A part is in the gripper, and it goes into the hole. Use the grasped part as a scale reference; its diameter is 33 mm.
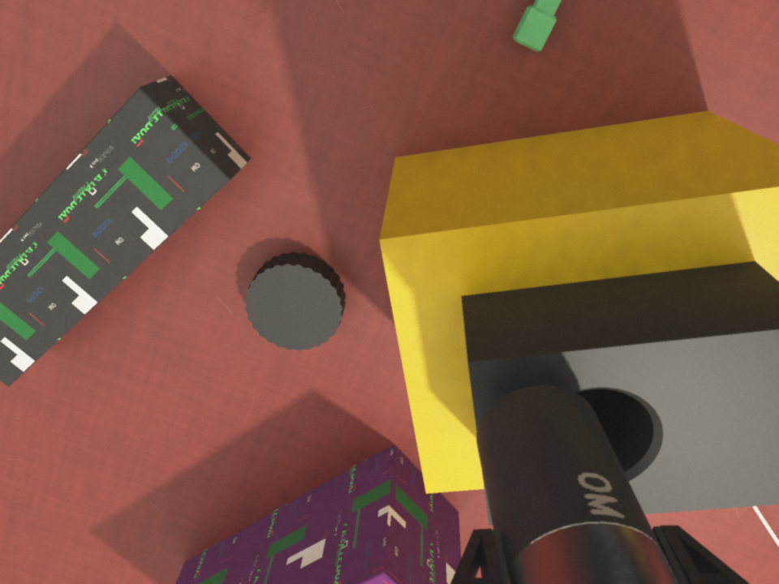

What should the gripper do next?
Tilt the part's tail end 4 degrees left, pivoting on its tip. Shift the part 14.7 mm right and 14.5 mm farther from the camera. Then push it straight in.
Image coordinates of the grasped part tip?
(536,434)
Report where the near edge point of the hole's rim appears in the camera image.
(582,395)
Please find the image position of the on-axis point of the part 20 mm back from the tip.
(554,488)
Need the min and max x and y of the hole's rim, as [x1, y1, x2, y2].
[535, 393, 655, 485]
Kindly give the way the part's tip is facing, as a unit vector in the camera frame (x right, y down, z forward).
[-0.01, -0.45, 0.90]
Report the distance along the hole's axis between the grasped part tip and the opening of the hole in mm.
8.5 mm
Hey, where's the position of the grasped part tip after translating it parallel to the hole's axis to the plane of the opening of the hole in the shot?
(532,414)
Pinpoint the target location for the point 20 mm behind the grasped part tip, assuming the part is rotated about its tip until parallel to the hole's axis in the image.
(549,488)
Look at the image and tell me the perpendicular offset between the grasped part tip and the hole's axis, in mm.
20.6
